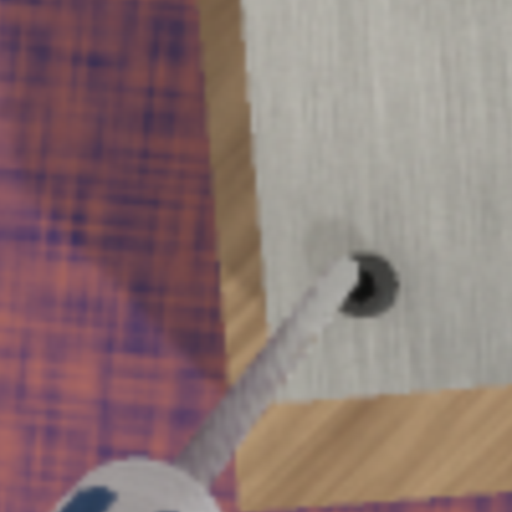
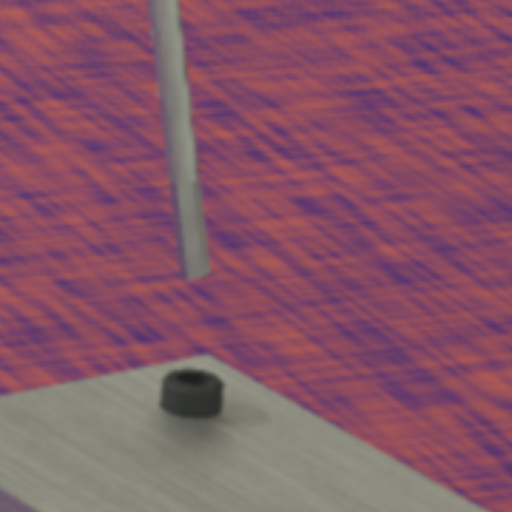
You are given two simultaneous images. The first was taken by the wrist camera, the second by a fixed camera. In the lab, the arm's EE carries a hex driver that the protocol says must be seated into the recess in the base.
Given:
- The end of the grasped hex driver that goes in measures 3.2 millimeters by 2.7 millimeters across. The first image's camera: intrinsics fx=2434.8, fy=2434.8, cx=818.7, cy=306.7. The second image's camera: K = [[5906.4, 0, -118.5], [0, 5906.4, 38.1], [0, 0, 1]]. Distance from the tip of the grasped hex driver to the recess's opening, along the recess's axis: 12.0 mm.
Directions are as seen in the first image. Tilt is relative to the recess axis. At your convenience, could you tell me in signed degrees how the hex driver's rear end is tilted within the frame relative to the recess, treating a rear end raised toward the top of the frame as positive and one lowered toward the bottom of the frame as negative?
-14°
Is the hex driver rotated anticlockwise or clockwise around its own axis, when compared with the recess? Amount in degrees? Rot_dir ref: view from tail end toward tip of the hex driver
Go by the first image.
Can't tell exactly from this view: somewhere between 20 degrees clockwise and 15 degrees anticlockwise. I'd look again from closer, or from another side.
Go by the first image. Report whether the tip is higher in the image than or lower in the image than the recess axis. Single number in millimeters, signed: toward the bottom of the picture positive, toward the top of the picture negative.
-1.4
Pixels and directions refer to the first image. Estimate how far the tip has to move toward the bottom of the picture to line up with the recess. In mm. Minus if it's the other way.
1.4
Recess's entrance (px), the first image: (358, 285)
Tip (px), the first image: (344, 270)
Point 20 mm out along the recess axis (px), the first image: (305, 285)
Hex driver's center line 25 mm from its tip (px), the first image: (292, 340)
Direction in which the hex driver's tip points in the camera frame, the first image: [-0.01, -0.25, 0.97]
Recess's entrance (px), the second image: (193, 378)
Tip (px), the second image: (195, 276)
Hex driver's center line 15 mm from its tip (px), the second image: (178, 132)
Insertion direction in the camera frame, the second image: [-0.05, 0.95, 0.32]
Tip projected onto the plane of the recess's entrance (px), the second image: (187, 385)
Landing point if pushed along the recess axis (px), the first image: (374, 271)
